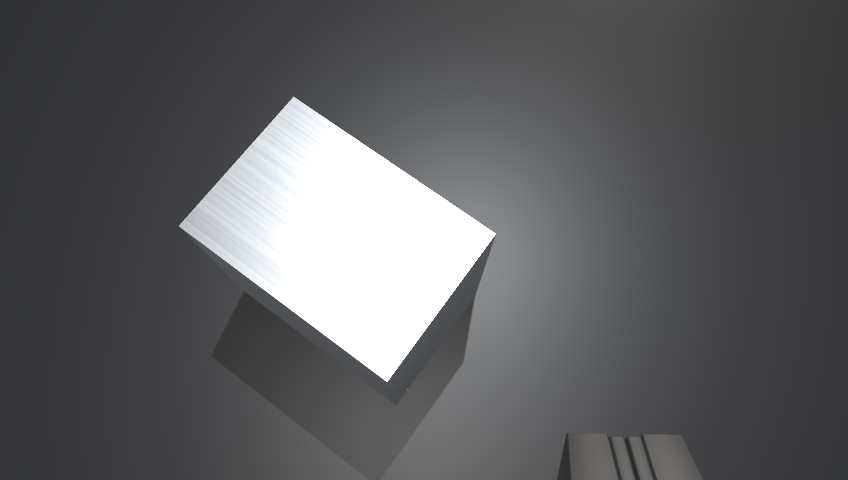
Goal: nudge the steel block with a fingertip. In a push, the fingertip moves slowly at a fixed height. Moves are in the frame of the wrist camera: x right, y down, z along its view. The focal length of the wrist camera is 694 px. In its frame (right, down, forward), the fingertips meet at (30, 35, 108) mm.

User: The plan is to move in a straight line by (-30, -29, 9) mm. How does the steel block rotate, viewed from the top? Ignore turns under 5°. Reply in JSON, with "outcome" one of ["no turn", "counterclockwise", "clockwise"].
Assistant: {"outcome": "counterclockwise"}

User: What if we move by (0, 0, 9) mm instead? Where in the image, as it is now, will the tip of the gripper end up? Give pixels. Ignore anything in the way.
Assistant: (602, 448)
